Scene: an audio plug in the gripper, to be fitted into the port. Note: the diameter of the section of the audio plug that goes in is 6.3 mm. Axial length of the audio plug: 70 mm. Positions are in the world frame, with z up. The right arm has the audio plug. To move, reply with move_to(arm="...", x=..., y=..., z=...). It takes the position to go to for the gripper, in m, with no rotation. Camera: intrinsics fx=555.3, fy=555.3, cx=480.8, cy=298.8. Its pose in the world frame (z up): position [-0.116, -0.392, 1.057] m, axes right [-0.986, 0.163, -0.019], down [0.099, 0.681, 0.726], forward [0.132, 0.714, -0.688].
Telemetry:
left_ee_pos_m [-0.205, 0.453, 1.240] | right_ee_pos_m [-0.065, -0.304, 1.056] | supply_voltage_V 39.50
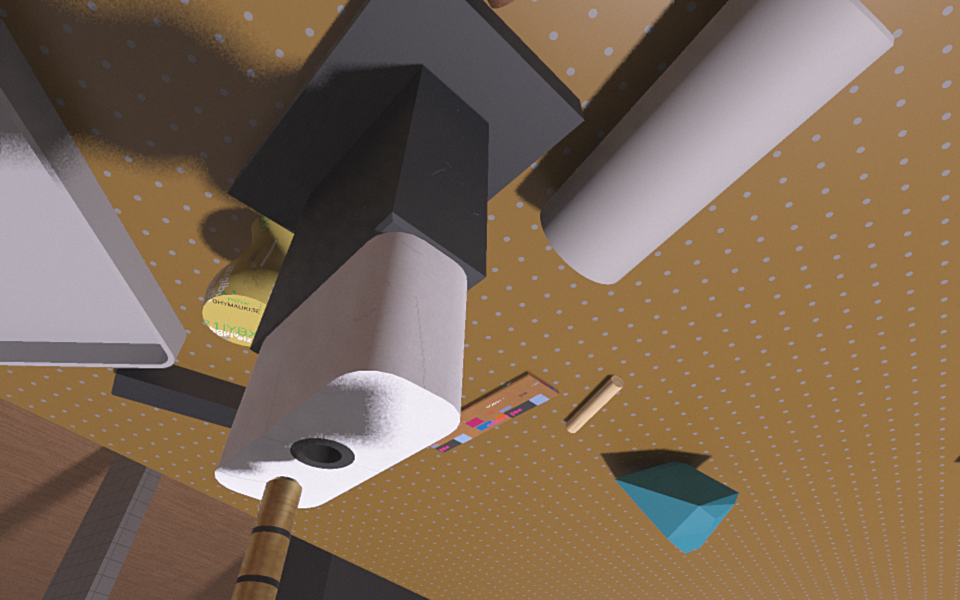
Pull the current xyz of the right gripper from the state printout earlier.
[-0.065, -0.304, 1.056]

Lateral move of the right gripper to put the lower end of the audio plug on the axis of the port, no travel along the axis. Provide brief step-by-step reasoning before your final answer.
Now at [-0.065, -0.304, 1.056]
Move by [-0.005, 0.001, 0.000]
x: -0.065 - 0.005 = -0.070
y: -0.304 + 0.001 = -0.303
z: 1.056 + 0.000 = 1.056
Answer: move_to(arm="right", x=-0.070, y=-0.303, z=1.056)
